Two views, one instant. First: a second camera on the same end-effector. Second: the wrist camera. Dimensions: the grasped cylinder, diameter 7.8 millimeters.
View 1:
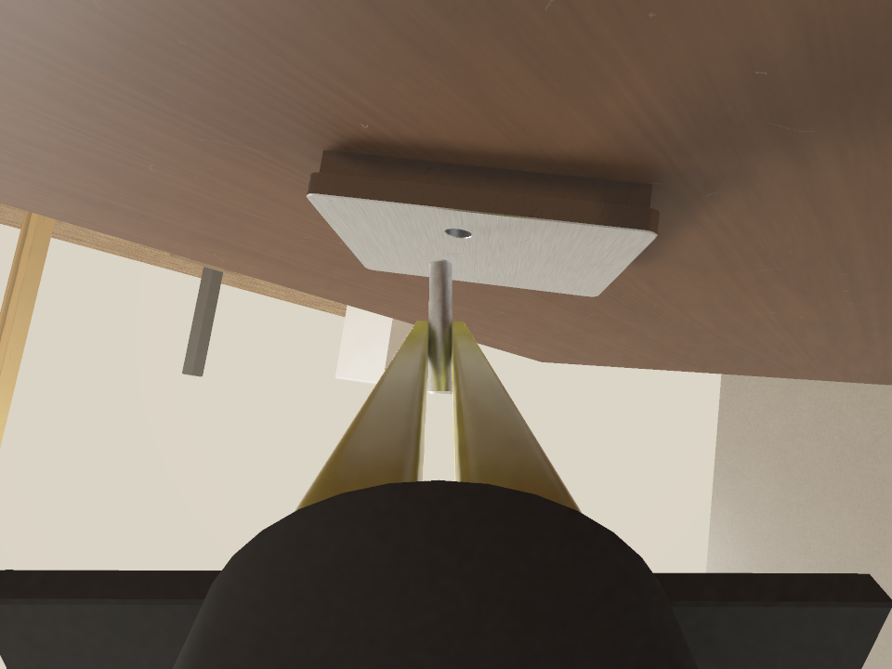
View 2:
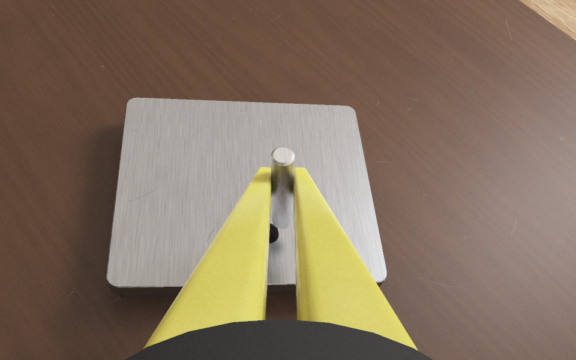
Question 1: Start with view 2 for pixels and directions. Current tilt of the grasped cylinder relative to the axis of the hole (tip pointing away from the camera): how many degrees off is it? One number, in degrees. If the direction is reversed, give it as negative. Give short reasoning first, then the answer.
If it were straight, the grasped cylinder would be seen about 30° from end-on
It's seen about 28° from end-on
Its tail end leans 30 - 28 = 2° nearer to the camera, so its tip points further from the camera
Final answer: +2
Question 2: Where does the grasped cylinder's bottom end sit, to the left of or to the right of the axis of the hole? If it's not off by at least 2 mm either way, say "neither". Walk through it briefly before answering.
Tip at [282, 221], hole at [267, 233]
Gap along the axis ≈ 10.7 mm
Pushed straight in, it lands at [278, 233]
Its miss has a component of 10.8 px to the right
Scale that way ≈ 2.44 px/mm
Offset = 10.8 / 2.44 = 4.4 mm
Final answer: Right
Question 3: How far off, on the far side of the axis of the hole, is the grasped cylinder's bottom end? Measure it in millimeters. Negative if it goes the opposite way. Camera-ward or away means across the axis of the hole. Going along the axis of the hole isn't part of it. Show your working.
View 2: tip at [282, 221], hole at [267, 233]
View 1: tip at [440, 261], hole at [458, 233]
Let g be the gap along the axis, d the offset away from view 2's camera, and s the offset to the right in view 2
s ≈ 4.4 mm
In view 2 it looks 5.9 mm out along the axis: 0.48 g + 0.88 d - 0.02 s = 5.9
In view 1 it looks 10.3 mm out along the axis: 0.95 g + 0.3 d - 0.06 s = 10.3
Solving: g = 10.8 mm, d = 0.9 mm
Final answer: +0.9
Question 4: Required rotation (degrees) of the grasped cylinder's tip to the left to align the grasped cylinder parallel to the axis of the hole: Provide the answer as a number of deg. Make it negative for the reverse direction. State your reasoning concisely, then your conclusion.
Tip at [282, 221]
30 mm back along its center line: [282, 179]
If it were straight, that would be at [294, 178]
The difference has a component of 10.9 px to the left
At about 2.9 px/mm, that's 10.9 / 2.9 = 3.8 mm
Its tail end leans asin(3.8 / 30) = 7° that way, so its tip points to the right
Final answer: +7
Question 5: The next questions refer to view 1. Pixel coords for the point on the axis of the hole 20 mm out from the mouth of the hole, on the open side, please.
[450, 290]
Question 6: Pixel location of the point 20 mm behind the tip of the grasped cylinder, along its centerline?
[440, 319]
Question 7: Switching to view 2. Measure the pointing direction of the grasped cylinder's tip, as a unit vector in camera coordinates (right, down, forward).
[-0.01, 0.54, 0.84]
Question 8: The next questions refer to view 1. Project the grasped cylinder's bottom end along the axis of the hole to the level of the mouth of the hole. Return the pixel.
[445, 231]
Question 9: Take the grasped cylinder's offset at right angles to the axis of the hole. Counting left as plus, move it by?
-4.5 mm
